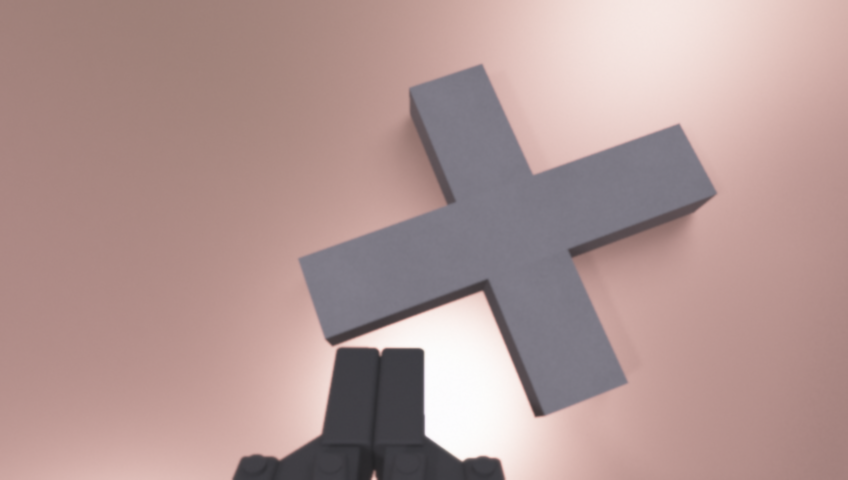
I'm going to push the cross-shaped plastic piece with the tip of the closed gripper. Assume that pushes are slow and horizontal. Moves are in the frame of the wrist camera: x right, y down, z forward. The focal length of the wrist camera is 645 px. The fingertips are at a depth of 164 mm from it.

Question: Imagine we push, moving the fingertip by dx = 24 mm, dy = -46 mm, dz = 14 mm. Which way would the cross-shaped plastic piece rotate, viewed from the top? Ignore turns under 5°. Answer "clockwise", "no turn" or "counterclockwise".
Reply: clockwise
